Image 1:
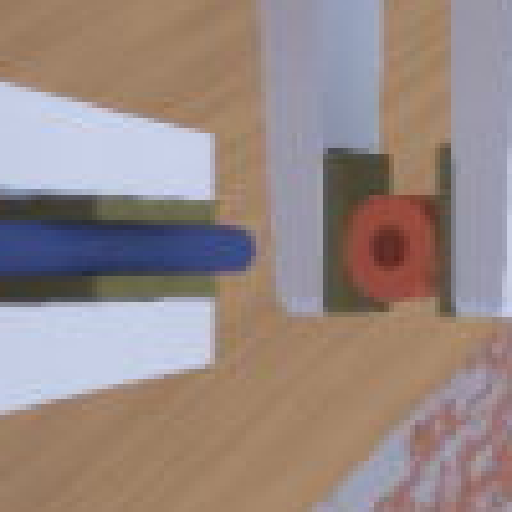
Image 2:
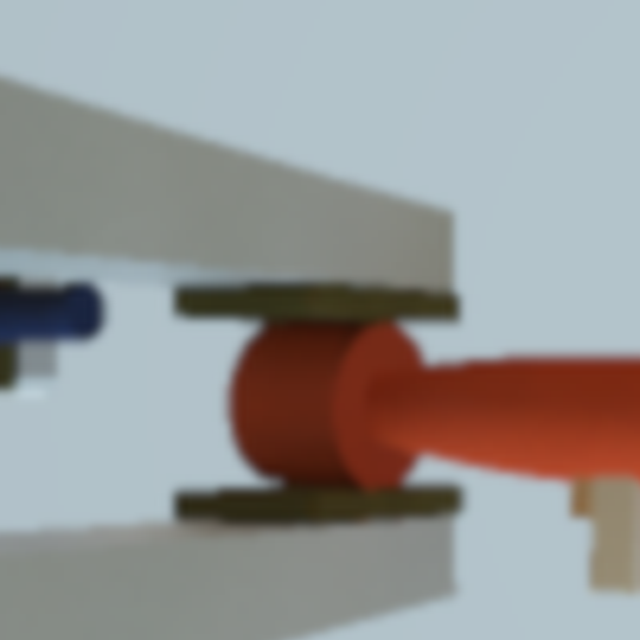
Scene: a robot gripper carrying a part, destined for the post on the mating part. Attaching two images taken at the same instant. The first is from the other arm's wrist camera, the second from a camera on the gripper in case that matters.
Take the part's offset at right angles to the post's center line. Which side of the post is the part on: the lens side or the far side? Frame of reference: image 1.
the lens side
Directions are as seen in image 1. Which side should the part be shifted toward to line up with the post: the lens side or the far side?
the far side
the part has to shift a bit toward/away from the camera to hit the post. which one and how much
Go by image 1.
away, 7.9 mm
